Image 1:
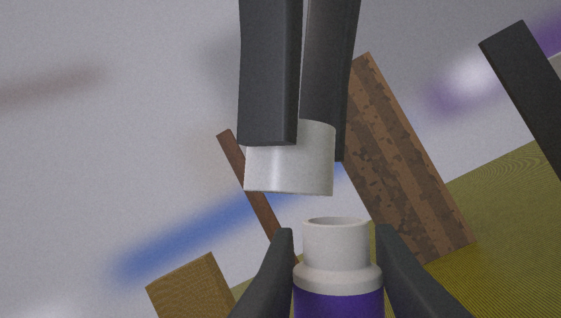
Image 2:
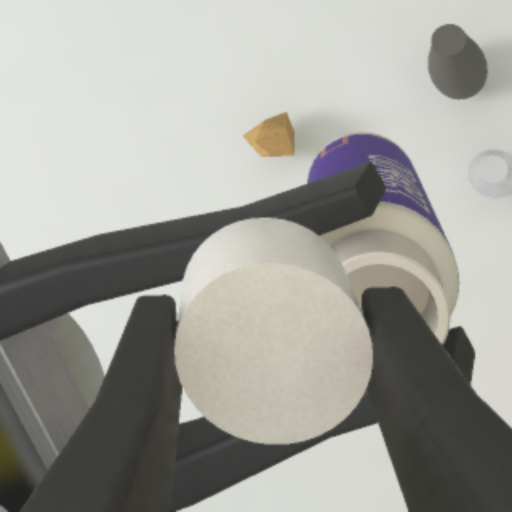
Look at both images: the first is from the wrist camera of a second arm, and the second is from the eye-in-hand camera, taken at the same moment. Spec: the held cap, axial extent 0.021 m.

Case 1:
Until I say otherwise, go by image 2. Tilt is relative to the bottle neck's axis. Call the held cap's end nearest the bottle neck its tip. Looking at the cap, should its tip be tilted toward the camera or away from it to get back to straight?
away
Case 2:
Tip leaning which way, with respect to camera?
Toward the camera.
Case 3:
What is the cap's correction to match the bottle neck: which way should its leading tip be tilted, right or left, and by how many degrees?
Right, 7 degrees
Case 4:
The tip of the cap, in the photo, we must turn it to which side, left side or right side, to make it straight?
right
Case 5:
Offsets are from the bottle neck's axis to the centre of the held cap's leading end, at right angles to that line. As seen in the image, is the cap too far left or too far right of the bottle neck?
Too far left
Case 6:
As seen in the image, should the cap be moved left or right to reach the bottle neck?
Right
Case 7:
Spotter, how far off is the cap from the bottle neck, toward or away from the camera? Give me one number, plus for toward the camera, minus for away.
+6.0 mm
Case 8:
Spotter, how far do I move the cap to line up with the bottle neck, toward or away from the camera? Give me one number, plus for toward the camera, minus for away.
-6.0 mm
